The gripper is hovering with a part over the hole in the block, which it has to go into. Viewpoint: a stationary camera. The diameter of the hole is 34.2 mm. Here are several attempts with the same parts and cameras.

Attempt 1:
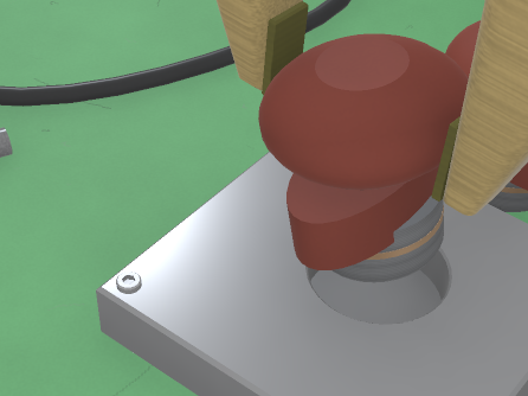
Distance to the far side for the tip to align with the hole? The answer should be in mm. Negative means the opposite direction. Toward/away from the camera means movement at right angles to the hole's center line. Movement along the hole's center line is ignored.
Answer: 2.0
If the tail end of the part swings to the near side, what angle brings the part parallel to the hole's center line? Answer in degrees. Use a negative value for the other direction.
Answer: 0

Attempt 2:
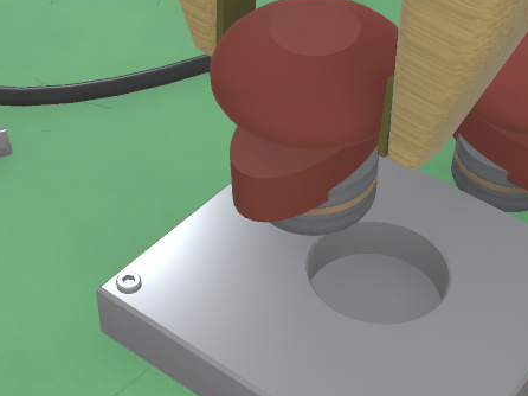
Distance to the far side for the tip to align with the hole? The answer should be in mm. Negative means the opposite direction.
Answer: -11.8
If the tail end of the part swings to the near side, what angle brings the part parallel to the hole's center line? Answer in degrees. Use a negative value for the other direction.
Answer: -3

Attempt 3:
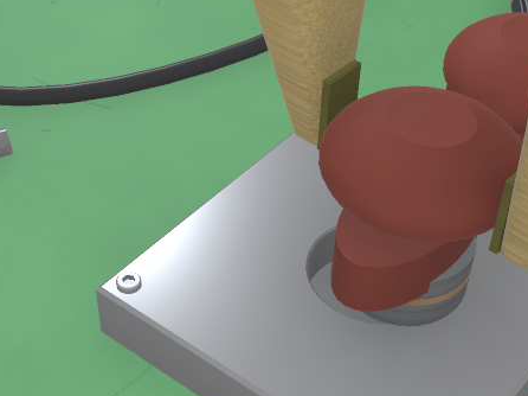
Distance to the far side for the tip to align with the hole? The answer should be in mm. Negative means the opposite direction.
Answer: 3.3
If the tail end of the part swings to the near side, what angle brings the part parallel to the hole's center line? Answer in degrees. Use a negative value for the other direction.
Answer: 1

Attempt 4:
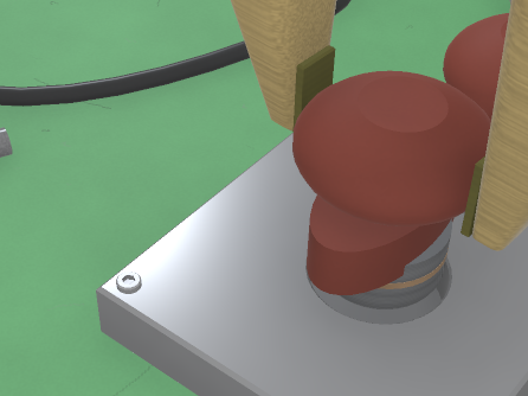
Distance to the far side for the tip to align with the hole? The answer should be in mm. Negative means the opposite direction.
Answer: 0.0
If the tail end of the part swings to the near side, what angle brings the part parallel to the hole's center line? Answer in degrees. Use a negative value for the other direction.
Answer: 0

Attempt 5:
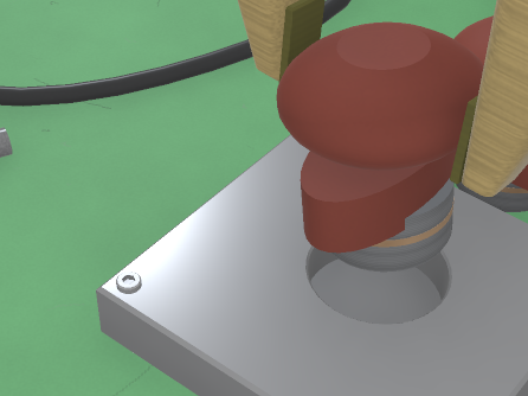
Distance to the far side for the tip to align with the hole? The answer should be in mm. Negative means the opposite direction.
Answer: 0.9
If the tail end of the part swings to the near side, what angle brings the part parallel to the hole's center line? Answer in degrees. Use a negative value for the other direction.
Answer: 4

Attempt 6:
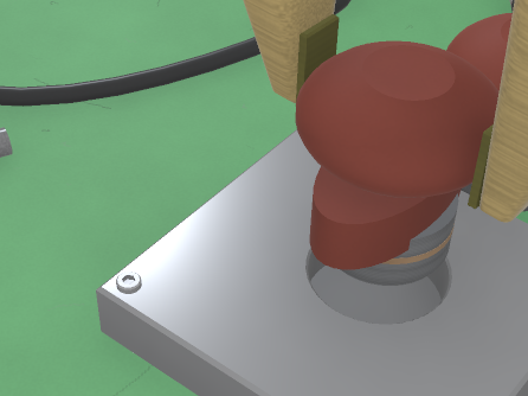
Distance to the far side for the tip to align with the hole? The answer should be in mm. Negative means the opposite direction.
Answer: -0.4
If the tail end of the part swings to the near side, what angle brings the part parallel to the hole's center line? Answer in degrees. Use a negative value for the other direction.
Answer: 0

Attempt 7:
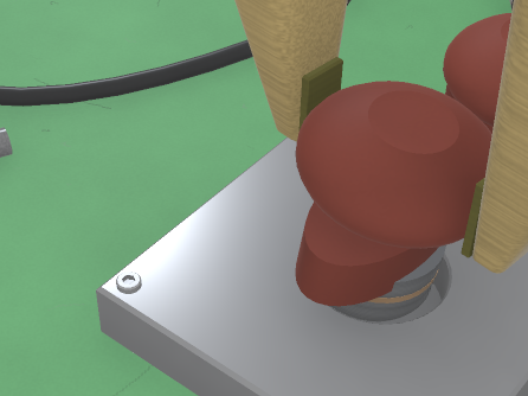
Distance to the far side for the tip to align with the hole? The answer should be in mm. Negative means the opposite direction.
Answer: 4.3
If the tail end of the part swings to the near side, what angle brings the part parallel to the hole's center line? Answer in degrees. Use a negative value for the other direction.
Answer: -2

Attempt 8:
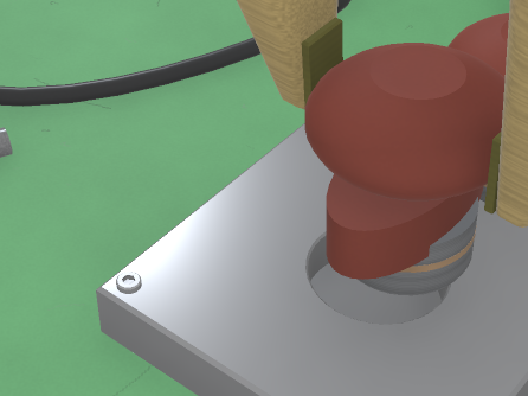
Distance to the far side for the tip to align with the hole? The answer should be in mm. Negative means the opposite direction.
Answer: 6.0
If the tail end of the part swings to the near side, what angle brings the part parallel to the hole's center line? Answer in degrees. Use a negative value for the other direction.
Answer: 1
